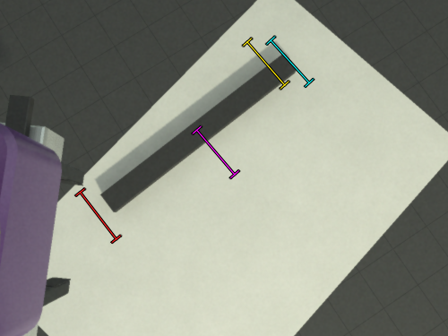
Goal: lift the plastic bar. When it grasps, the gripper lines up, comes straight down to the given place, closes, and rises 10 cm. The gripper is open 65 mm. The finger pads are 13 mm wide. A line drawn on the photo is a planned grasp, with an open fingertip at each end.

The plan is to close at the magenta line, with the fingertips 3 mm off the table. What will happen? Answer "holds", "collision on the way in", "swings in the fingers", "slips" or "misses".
collision on the way in
